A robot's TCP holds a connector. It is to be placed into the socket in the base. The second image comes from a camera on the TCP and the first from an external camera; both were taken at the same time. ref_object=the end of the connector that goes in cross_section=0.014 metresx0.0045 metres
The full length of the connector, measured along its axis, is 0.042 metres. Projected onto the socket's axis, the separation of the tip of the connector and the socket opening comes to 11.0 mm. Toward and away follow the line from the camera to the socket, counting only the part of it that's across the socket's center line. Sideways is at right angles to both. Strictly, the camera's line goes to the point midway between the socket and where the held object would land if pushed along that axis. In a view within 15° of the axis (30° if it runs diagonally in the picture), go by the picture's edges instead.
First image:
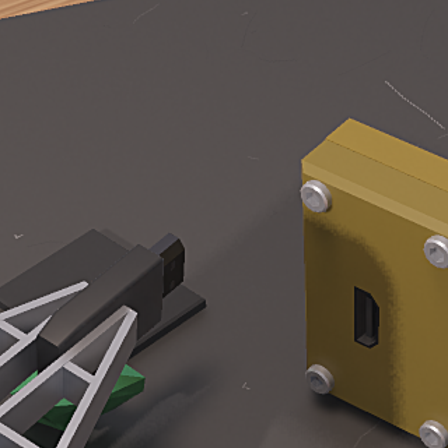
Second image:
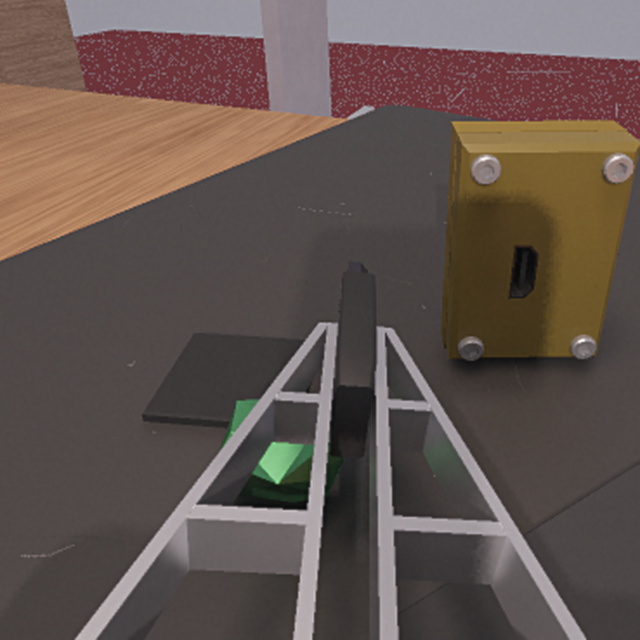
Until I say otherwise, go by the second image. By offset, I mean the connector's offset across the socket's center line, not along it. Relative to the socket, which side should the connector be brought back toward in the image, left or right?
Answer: Right
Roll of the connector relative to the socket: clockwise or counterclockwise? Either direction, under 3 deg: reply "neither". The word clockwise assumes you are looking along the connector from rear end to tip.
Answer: clockwise
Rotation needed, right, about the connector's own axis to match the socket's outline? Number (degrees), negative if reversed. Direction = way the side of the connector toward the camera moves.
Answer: -7
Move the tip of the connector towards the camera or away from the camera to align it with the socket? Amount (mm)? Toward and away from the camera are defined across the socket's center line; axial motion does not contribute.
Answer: away, 12.9 mm
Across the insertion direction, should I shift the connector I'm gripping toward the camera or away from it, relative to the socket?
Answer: I should shift it away from the camera.
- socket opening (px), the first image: (366, 319)
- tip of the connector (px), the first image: (176, 259)
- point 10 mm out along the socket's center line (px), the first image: (339, 345)
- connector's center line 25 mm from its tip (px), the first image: (102, 322)
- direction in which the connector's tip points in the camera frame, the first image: [0.57, -0.57, 0.60]
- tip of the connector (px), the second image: (356, 286)
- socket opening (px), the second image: (523, 272)
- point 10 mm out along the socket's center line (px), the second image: (533, 294)
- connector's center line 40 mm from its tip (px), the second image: (351, 413)
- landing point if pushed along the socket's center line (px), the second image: (356, 263)
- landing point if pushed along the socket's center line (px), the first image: (208, 233)
